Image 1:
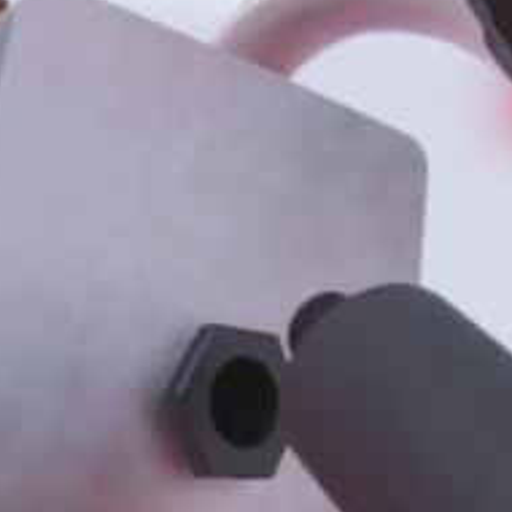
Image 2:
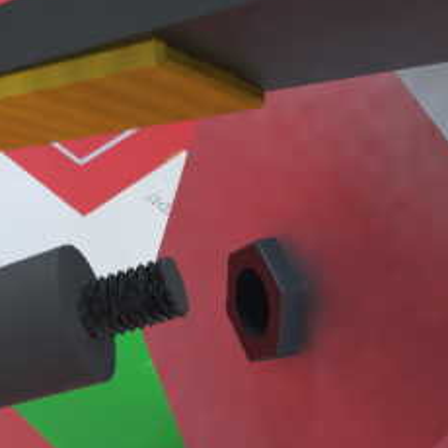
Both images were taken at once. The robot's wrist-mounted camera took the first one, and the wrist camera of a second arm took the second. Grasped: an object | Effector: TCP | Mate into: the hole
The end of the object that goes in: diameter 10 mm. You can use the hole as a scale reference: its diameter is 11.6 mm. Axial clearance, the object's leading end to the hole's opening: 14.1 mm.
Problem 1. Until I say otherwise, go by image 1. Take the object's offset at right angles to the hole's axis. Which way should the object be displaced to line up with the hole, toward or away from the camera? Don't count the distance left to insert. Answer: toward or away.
toward
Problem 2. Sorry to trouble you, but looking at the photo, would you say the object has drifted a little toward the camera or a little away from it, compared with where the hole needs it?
away
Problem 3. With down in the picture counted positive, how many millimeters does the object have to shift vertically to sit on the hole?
7 mm
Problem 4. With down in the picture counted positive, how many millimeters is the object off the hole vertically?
-7 mm
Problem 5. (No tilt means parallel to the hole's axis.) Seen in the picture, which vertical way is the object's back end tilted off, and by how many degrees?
Down, 28°
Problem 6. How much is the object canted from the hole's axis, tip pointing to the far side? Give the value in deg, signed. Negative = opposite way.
21
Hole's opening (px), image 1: [245, 402]
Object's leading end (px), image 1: [323, 328]
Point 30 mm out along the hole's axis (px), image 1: [422, 383]
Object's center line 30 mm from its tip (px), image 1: [450, 457]
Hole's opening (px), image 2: [251, 303]
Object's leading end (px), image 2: [178, 285]
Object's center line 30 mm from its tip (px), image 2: [3, 337]
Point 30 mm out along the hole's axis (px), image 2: [70, 329]
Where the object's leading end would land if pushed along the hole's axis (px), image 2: [265, 273]
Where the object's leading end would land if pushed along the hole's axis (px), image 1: [248, 342]
